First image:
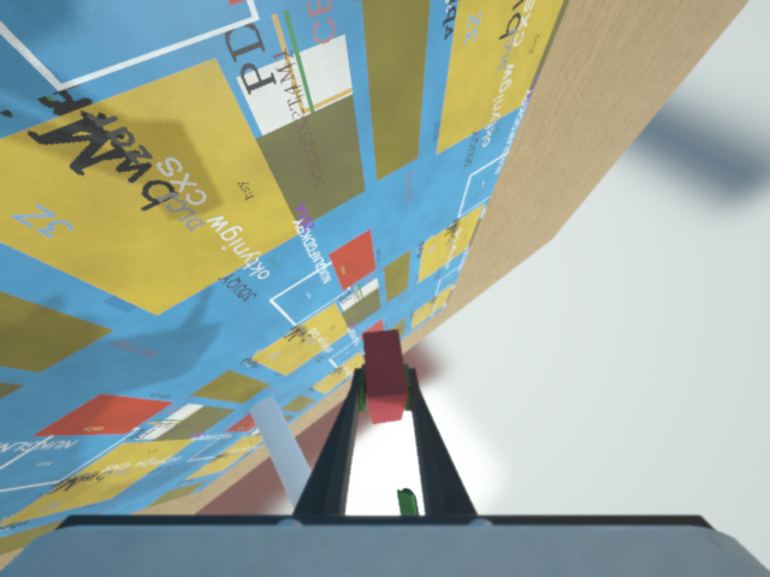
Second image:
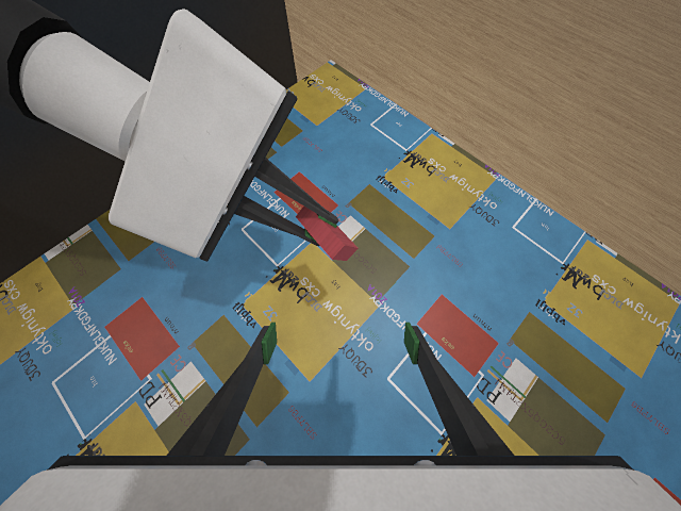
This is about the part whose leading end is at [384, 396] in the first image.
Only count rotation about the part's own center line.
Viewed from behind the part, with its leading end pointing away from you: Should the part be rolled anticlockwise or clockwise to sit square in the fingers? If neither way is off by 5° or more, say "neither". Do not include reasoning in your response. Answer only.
Clockwise

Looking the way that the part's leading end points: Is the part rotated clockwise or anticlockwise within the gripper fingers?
Anticlockwise

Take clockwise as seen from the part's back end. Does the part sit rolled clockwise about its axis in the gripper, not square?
No

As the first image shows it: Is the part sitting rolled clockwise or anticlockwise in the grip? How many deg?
Anticlockwise, 6°
